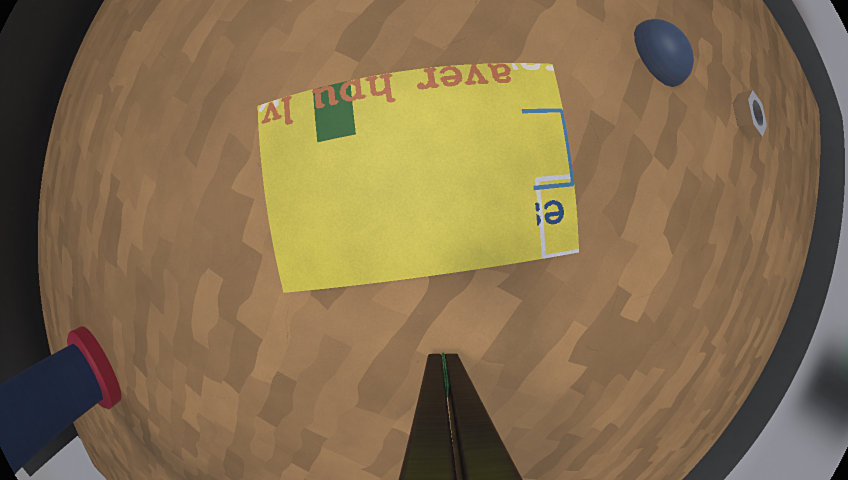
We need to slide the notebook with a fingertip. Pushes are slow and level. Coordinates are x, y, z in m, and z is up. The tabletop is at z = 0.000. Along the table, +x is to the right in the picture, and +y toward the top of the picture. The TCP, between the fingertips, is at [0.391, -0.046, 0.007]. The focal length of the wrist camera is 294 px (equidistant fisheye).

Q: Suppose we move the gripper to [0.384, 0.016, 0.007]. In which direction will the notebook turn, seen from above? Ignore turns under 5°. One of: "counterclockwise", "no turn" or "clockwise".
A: no turn
